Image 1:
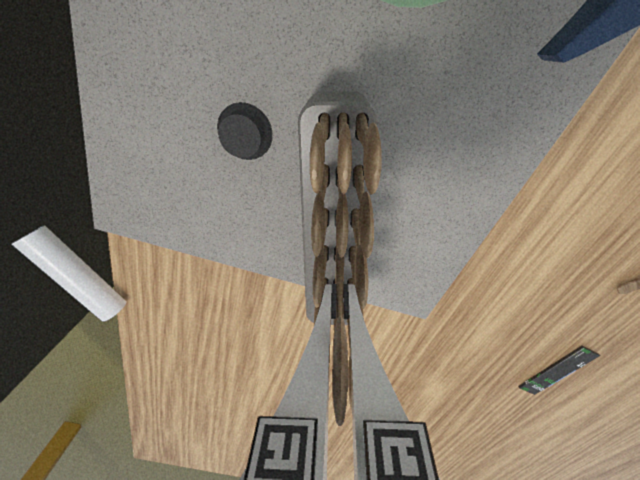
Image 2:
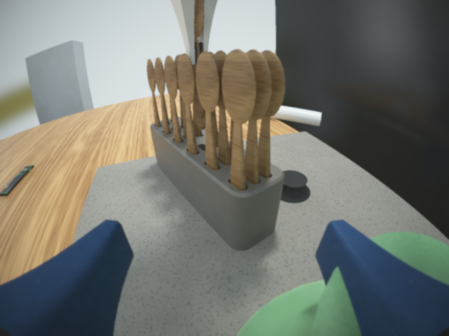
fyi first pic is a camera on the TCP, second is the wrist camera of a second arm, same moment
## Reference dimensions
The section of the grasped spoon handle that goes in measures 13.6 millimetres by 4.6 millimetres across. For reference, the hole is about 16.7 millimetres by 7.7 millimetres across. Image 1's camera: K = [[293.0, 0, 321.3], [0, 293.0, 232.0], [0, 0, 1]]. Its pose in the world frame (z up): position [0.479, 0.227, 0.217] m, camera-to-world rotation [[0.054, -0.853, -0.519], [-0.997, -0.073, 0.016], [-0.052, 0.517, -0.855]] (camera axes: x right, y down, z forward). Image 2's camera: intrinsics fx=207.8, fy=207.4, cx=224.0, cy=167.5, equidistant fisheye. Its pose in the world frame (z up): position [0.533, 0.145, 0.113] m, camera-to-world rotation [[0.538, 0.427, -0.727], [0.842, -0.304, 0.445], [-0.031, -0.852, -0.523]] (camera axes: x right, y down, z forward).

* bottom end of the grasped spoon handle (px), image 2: (201, 128)
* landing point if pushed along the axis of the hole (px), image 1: (339, 219)

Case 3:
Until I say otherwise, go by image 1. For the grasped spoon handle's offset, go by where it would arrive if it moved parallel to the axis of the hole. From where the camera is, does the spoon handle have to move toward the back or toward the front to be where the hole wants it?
front

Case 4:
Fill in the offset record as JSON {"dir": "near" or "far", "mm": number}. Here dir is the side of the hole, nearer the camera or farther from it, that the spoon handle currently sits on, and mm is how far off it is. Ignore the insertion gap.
{"dir": "far", "mm": 1}

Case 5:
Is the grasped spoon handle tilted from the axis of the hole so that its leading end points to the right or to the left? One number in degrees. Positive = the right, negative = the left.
0
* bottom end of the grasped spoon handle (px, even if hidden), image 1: (339, 232)

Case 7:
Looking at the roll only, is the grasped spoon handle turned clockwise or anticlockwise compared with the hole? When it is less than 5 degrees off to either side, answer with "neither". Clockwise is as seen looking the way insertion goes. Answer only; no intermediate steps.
neither
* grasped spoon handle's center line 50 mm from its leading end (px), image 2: (197, 71)
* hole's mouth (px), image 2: (203, 147)
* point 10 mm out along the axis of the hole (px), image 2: (202, 137)
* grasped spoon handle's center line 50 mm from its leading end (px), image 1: (339, 282)
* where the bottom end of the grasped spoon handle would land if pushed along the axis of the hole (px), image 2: (203, 146)
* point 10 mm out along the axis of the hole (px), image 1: (339, 225)
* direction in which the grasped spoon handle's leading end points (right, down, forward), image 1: [0.05, -0.52, 0.85]
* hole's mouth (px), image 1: (339, 218)
